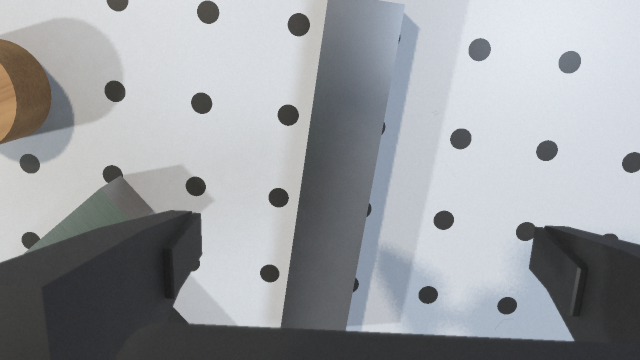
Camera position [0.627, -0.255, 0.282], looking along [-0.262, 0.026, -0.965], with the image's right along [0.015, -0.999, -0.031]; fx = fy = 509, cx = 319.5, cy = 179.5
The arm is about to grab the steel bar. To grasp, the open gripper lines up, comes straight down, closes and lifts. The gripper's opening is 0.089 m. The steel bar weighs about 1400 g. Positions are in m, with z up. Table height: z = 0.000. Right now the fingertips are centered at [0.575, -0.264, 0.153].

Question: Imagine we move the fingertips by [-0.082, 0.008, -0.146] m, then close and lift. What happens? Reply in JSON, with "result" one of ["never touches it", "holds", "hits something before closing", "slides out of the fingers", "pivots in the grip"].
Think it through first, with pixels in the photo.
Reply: Open fingertips: [257, 273] and [407, 280]
Their height above the table: 0.008 m
Way in: clear.
The fingers overlap it by 0.017 m from their tips.
Width at the pads: 0.037 m
Once gripped, the pads press on it head-on.
Weight: about 1400 g
Center of mass: [336, 181], 0.060 m horizontally from the middle of where it's gripped
That's more twist than the pads can resist.
Answer: {"result": "pivots in the grip"}

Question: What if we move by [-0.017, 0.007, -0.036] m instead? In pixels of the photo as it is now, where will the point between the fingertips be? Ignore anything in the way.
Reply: [337, 247]

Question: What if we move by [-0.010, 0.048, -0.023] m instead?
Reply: [209, 237]

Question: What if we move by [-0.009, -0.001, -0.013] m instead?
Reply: [364, 252]

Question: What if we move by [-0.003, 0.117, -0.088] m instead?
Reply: [90, 165]

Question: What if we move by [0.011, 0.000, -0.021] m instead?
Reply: [363, 181]

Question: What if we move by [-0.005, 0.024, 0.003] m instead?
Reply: [274, 259]

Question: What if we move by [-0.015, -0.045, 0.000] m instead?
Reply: [526, 295]
